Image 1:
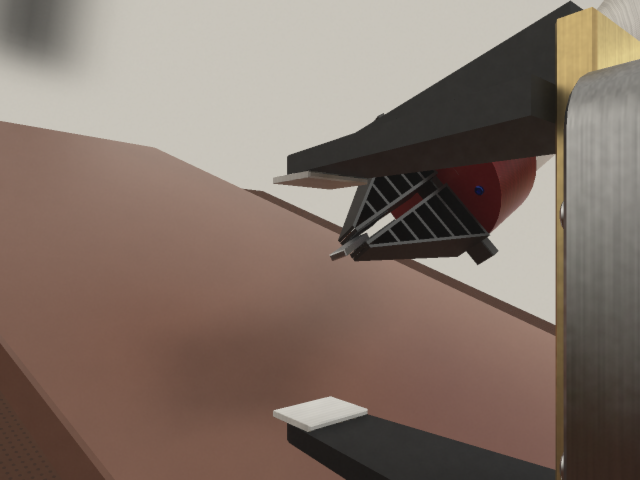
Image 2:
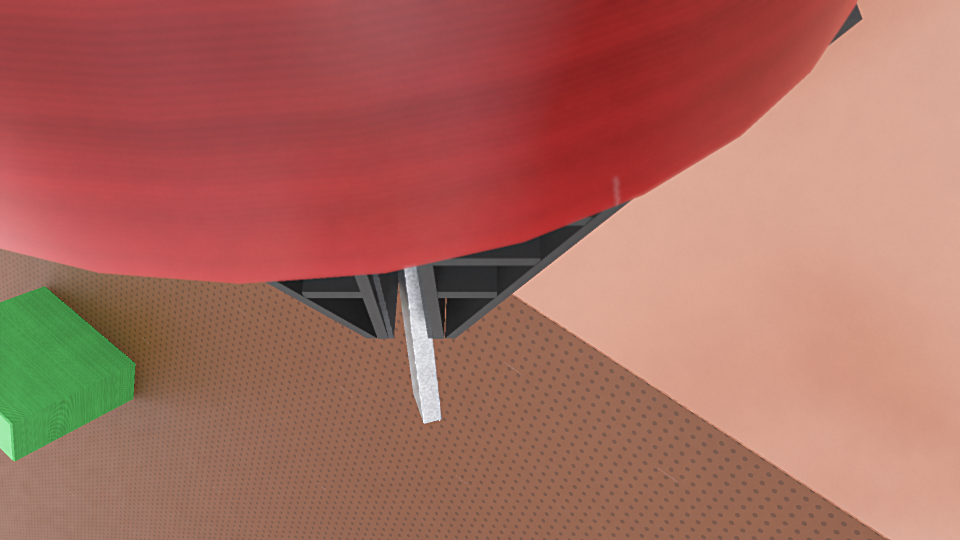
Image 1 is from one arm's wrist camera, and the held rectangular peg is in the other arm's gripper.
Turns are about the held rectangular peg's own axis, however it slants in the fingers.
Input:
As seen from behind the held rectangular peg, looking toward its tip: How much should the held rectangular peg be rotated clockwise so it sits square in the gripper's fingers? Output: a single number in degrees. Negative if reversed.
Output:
18
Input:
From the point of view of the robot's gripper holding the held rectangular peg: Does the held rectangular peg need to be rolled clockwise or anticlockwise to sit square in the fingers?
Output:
clockwise
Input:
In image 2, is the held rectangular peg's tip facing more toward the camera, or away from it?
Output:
away
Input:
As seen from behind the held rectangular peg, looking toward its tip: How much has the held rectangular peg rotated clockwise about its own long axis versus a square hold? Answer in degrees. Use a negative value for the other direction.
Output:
-18
